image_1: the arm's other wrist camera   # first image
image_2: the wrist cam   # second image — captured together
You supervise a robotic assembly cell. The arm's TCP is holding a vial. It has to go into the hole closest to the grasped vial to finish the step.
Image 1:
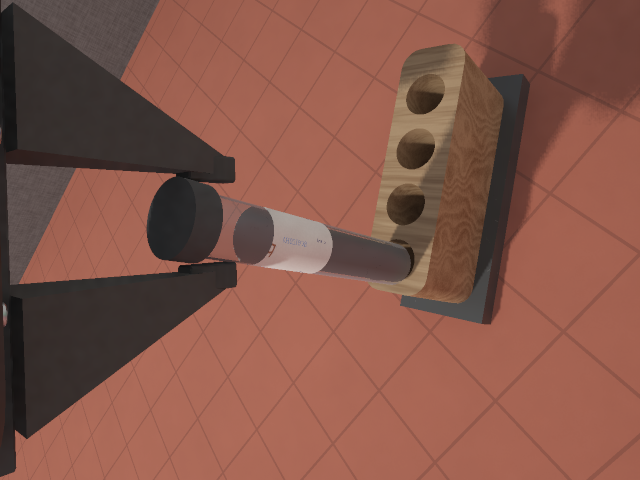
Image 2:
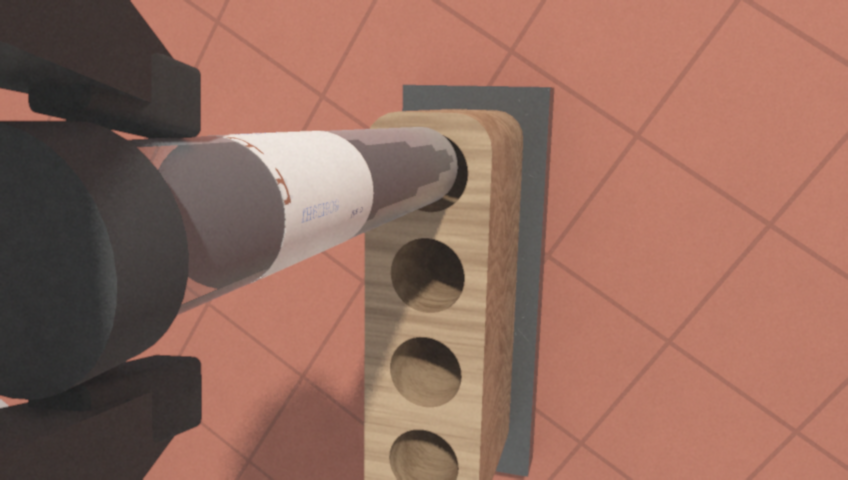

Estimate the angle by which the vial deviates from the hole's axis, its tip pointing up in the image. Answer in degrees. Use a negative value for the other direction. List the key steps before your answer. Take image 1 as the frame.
Tip at (393, 264)
50 mm back along its center line: (331, 251)
If it were straight, that would be at (332, 248)
The difference has a component of 2.7 px down in the image
At about 2.4 px/mm, that's 2.7 / 2.4 = 1.1 mm
Its tail end leans asin(1.1 / 50) = 1° that way, so its tip points up in the image
=> 1
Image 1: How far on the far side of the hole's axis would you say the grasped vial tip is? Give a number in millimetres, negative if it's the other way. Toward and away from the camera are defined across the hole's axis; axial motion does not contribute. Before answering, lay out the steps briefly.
Image 1: tip at (393, 264), hole at (395, 260)
Image 2: tip at (420, 165), hole at (429, 172)
Let g be the gap along the axis, d the offset away from image 1's camera, and s the offset downward in image 1
s ≈ 2.1 mm
In image 1 it looks 0.4 mm out along the axis: 0.52 g + 0.86 d - 0.01 s = 0.4
In image 2 it looks 1.5 mm out along the axis: 0.29 g - 0.85 d - 0.43 s = 1.5
Solving: g = 3.5 mm, d = -1.6 mm
=> -1.6
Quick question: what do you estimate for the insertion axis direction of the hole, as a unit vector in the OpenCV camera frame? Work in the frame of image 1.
[0.63, 0.17, 0.76]
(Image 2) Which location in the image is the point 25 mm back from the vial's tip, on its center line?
(389, 173)
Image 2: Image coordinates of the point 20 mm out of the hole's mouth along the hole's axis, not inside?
(406, 181)
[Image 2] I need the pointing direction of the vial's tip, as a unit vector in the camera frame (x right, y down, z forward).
[0.27, -0.17, 0.95]
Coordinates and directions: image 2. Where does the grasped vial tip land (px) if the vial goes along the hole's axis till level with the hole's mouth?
(424, 164)
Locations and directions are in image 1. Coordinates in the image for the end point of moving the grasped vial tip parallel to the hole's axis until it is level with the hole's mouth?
(396, 265)
